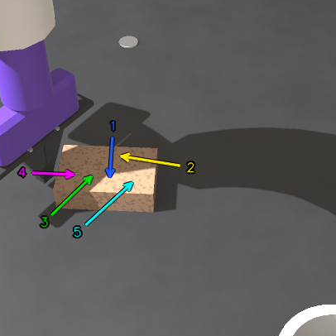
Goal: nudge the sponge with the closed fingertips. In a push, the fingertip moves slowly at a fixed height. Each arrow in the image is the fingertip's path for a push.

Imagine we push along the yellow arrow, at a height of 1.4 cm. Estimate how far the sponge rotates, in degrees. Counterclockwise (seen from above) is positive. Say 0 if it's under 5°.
27
